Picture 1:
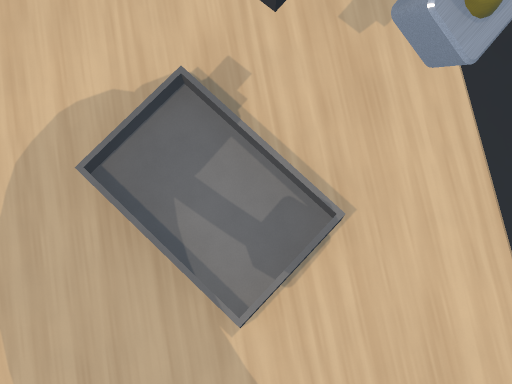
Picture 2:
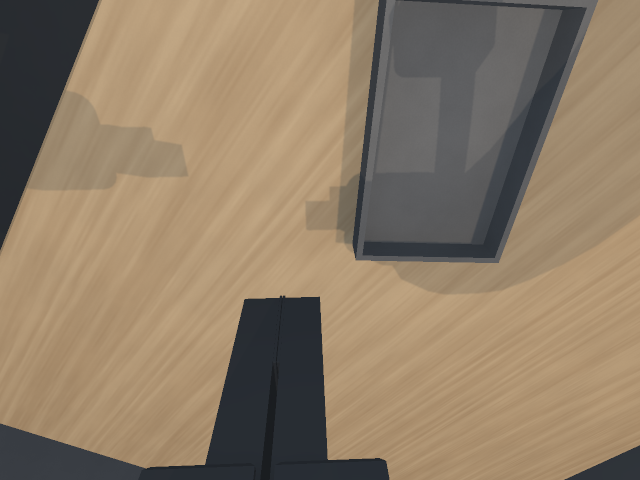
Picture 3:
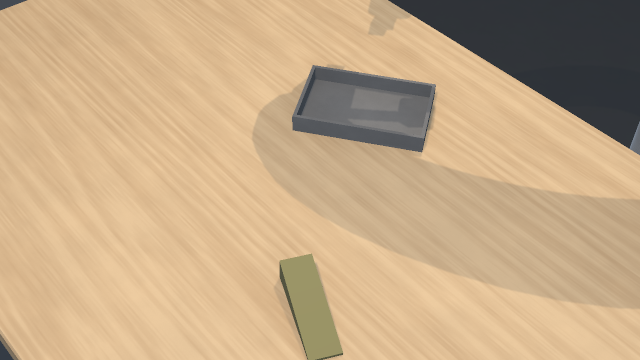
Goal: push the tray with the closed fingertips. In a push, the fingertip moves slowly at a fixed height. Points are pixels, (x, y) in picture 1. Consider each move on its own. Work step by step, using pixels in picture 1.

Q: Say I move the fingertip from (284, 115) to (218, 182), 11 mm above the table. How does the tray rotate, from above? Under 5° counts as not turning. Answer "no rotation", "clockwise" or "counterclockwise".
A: Center of mass: (210, 195)
Looking along the push, its line passes 1 mm right of the center of mass.
That leaves almost no lever to turn it.
Answer: no rotation

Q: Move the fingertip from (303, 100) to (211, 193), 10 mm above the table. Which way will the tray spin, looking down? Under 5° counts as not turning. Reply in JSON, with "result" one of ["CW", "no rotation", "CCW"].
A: Center of mass: (210, 195)
Looking along the push, its line passes 1 mm left of the center of mass.
That leaves almost no lever to turn it.
Answer: {"result": "no rotation"}
